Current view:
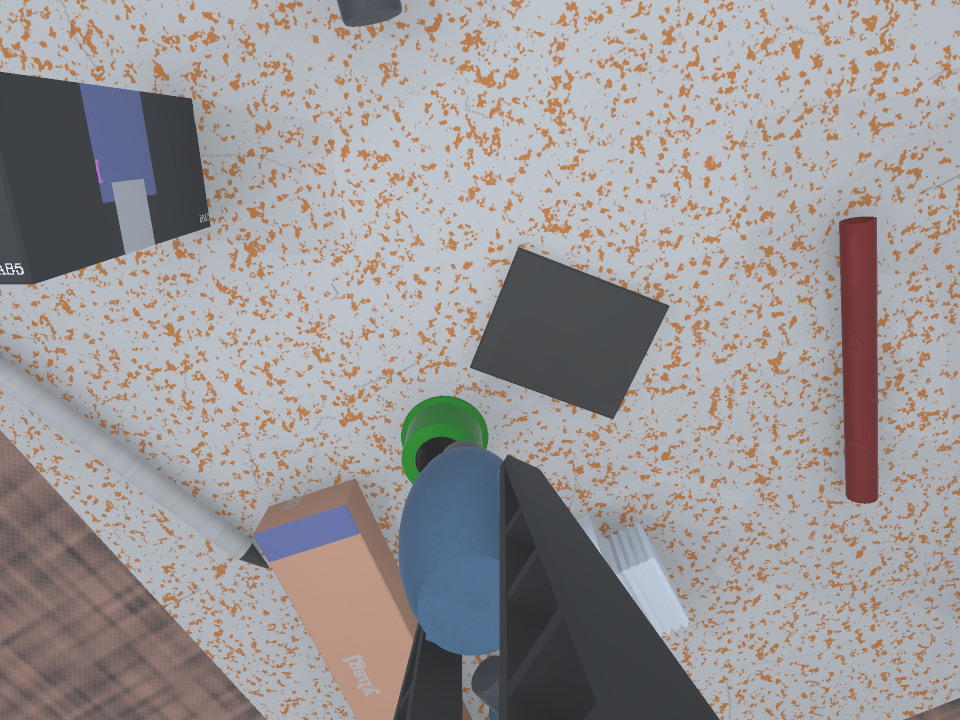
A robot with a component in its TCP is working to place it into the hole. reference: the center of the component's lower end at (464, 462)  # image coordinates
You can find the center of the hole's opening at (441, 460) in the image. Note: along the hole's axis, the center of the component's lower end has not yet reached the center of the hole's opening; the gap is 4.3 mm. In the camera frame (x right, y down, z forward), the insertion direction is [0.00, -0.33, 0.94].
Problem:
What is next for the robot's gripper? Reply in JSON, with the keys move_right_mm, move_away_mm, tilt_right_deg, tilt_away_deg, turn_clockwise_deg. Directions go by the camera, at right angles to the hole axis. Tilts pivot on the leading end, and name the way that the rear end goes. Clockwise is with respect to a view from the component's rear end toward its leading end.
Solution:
{"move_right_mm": -6.8, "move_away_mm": 2.4, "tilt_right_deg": -2, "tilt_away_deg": 6, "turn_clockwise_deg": 0}
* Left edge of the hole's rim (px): (417, 458)
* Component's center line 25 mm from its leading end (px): (467, 501)
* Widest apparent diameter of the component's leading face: 47 px
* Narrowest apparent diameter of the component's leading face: 44 px
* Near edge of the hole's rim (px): (443, 438)
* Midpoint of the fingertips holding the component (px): (480, 535)
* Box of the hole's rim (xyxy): [417, 438, 466, 482]
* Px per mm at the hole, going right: 3.3
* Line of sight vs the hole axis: 28.6 degrees
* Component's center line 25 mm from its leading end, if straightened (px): (462, 509)
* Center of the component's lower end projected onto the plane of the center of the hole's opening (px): (465, 455)
